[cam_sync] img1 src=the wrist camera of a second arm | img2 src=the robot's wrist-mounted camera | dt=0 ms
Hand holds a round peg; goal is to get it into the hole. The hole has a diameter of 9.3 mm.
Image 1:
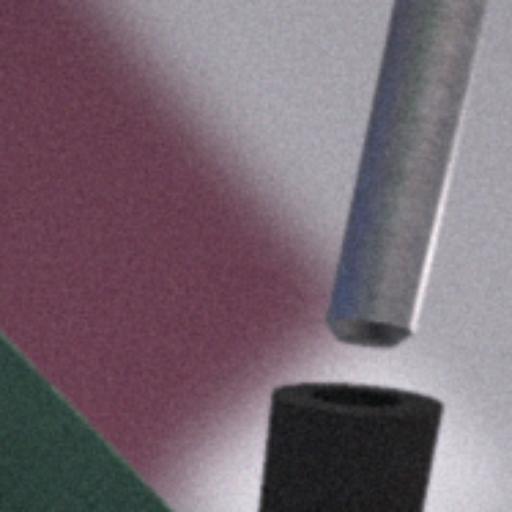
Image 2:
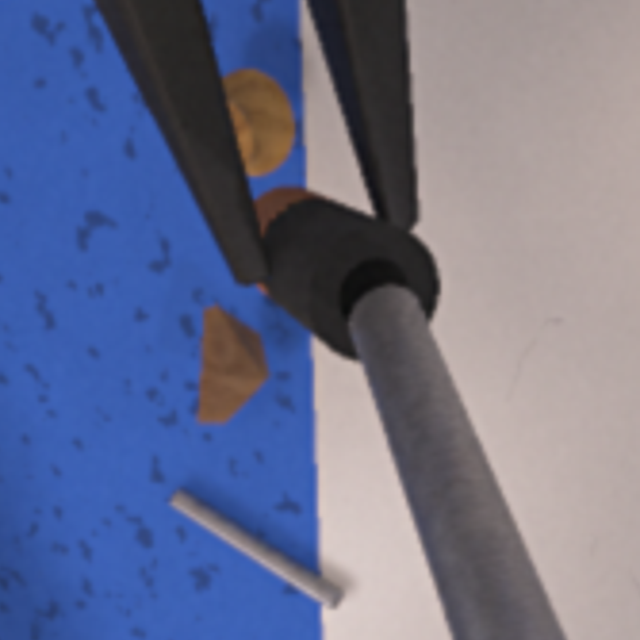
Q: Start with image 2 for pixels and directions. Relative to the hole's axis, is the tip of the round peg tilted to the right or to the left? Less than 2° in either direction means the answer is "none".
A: Right

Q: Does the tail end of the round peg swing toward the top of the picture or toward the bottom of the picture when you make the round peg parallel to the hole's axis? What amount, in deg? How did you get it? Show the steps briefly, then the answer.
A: Tip at (383, 314)
50 mm back along its center line: (473, 548)
If it were straight, that would be at (542, 418)
The difference has a component of 136.4 px toward the bottom of the picture
At about 10.61 px/mm, that's 136.4 / 10.61 = 12.9 mm
Its tail end leans asin(12.9 / 50) = 15° that way, so its tip points toward the top of the picture
Answer: Up, 15°

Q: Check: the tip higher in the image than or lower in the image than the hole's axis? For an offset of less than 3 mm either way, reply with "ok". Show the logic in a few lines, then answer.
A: Tip at (383, 314), hole at (374, 295)
Gap along the axis ≈ 5.5 mm
Pushed straight in, it lands at (371, 306)
Its miss has a component of 11.6 px toward the bottom of the picture
Scale that way ≈ 8.03 px/mm
Offset = 11.6 / 8.03 = 1.4 mm
Answer: ok
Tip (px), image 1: (365, 342)
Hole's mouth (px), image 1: (355, 397)
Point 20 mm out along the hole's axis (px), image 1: (388, 189)
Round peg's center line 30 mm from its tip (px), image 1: (434, 33)
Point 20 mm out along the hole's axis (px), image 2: (422, 325)
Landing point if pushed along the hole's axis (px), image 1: (357, 395)

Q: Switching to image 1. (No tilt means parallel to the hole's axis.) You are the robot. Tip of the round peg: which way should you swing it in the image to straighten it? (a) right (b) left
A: a

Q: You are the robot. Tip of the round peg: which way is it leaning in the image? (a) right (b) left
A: b

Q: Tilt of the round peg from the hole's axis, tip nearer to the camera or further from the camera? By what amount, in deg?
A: Nearer, 15°
